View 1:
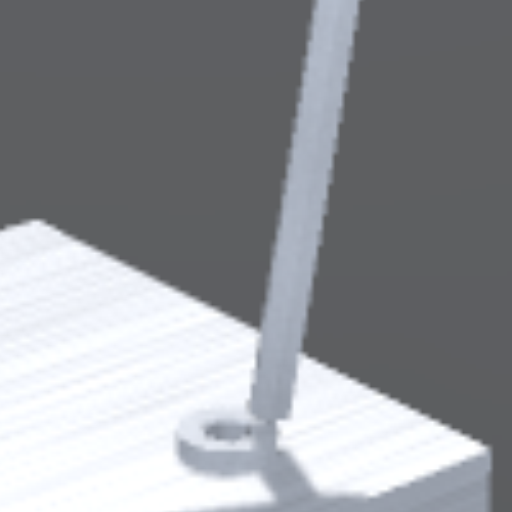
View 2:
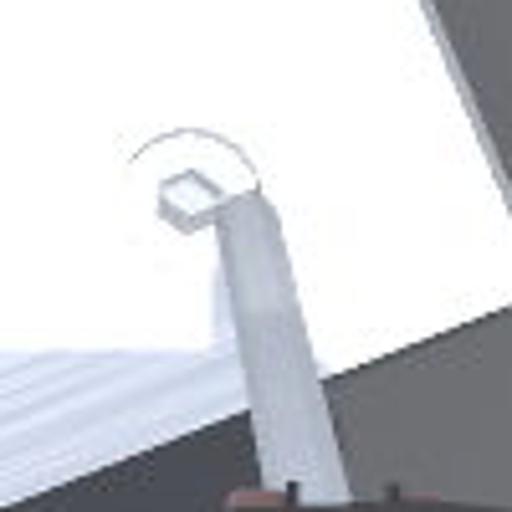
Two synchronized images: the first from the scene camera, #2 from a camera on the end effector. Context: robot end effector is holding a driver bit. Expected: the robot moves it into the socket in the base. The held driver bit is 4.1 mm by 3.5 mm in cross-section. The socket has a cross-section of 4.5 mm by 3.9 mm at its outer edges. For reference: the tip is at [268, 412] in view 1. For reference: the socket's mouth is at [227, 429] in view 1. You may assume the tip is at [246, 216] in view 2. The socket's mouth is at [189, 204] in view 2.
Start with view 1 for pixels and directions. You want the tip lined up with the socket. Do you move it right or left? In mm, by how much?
Left, 3.6 mm

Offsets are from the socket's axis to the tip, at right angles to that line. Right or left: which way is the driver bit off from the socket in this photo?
It's off to the right.

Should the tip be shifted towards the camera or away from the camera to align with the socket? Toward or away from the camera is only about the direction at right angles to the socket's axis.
Towards

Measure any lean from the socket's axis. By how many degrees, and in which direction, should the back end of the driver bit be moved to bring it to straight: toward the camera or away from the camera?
1.5°, away from the camera

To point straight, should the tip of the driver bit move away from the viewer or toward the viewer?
toward

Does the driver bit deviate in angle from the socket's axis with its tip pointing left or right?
Left

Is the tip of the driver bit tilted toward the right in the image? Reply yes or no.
no

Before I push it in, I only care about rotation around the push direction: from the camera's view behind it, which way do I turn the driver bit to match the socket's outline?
Counterclockwise

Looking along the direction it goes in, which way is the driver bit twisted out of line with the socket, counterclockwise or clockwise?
It's twisted 8.2° clockwise out of line.
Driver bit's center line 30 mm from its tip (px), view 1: [320, 101]
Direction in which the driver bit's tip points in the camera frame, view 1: [-0.17, 0.93, 0.33]
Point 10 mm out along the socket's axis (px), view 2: [180, 251]
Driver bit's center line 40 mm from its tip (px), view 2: [307, 495]
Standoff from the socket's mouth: 1.3 mm
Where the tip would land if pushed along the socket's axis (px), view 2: [246, 211]
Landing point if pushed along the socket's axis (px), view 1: [268, 426]
